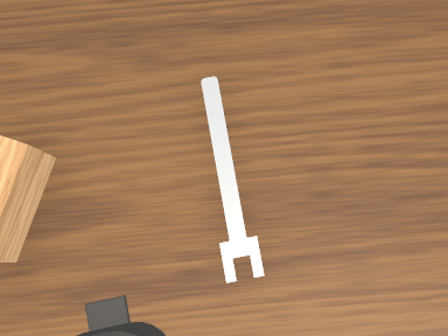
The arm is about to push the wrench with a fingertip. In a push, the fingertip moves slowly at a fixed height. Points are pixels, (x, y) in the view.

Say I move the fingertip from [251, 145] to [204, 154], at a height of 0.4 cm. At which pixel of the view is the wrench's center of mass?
[228, 186]

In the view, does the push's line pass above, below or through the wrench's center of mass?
Above it

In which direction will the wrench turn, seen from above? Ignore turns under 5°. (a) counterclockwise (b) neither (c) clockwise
a
